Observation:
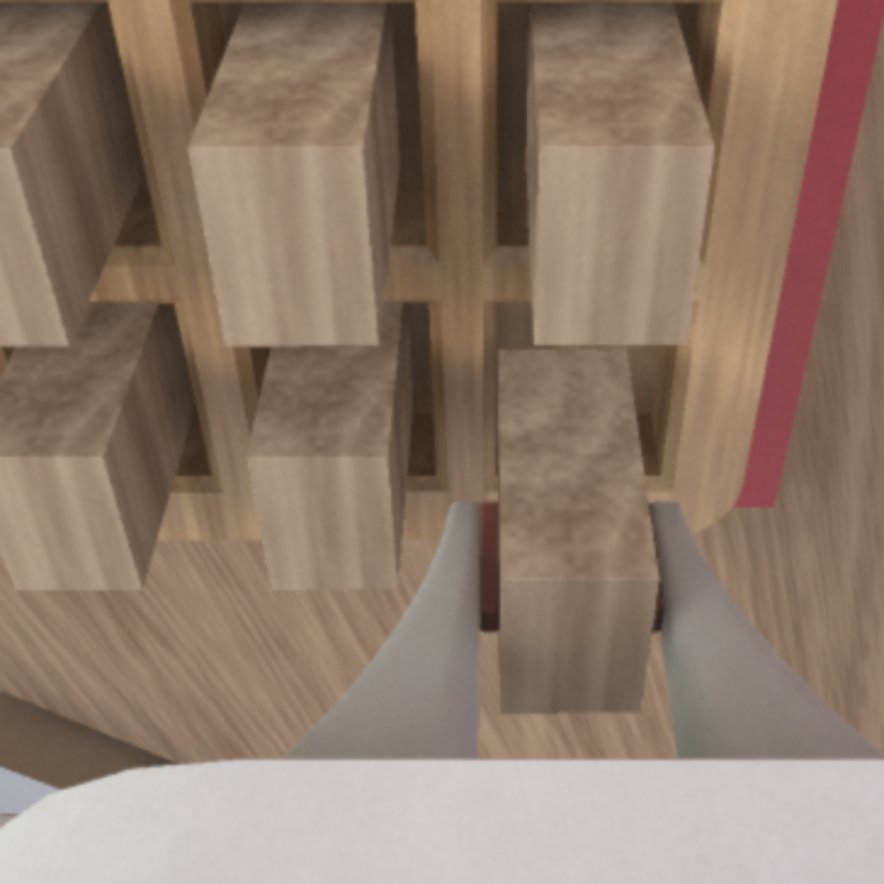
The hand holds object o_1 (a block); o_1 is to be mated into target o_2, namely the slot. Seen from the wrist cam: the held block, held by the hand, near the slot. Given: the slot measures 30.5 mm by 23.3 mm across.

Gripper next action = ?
Shift the block 3 mm right. Then push it straight in.
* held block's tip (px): (559, 418)
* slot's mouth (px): (584, 402)
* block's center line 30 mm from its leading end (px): (571, 602)
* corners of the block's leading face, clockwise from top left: (498, 349), (626, 349), (614, 481), (497, 481)
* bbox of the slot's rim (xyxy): [496, 310, 685, 484]
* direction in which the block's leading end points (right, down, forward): [0.00, -0.64, 0.77]
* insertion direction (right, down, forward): [0.00, -0.65, 0.76]
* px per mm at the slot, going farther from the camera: 5.6
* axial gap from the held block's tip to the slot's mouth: 3 mm
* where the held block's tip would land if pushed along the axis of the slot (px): (557, 400)
